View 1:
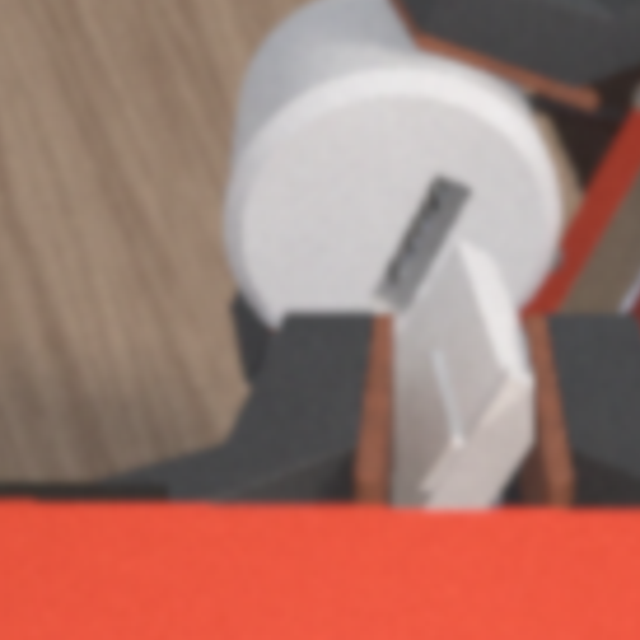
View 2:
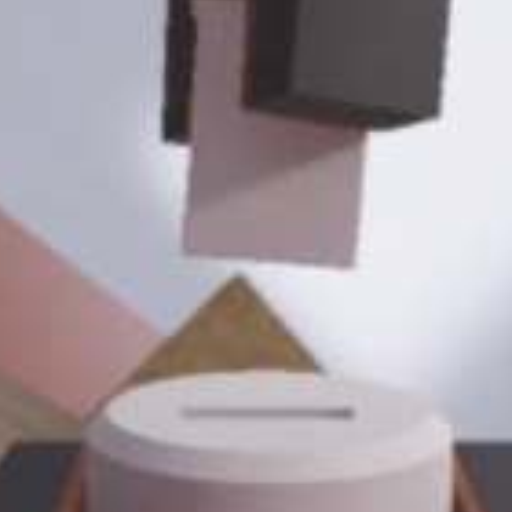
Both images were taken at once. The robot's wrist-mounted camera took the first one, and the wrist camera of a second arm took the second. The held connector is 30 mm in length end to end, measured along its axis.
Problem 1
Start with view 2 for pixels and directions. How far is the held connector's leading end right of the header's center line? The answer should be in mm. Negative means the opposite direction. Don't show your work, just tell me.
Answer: 0.6

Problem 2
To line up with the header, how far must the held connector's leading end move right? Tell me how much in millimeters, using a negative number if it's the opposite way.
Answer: -0.6

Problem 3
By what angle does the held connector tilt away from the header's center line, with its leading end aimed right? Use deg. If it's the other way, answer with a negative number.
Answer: -5

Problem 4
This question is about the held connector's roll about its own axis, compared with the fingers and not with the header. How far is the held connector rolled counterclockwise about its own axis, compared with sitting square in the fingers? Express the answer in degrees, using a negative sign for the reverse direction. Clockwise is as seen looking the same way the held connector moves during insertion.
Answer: -30

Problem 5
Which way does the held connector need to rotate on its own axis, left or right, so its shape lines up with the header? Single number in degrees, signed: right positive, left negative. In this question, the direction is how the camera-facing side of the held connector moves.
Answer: 5
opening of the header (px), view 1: [419, 247]
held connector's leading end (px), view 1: [430, 319]
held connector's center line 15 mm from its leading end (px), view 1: [449, 392]
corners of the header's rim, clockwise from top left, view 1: [436, 173], [474, 188], [403, 318], [366, 304]
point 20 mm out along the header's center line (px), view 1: [434, 337]
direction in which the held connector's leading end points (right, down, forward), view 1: [-0.14, -0.29, 0.95]
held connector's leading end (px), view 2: [269, 261]
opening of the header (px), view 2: [263, 412]
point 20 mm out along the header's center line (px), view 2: [264, 243]
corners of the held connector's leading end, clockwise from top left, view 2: [179, 255], [186, 252], [356, 267], [357, 271]
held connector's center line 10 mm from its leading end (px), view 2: [276, 176]
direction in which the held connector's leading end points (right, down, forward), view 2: [-0.08, 1.00, 0.06]
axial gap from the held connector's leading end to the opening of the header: 17.8 mm
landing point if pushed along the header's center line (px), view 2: [269, 411]
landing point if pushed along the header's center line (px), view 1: [417, 241]

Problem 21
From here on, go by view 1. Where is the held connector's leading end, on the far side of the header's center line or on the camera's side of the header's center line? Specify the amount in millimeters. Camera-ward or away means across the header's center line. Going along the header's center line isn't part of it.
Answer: 0.9 mm to the camera's side

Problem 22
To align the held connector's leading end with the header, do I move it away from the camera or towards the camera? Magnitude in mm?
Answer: 0.9 mm away
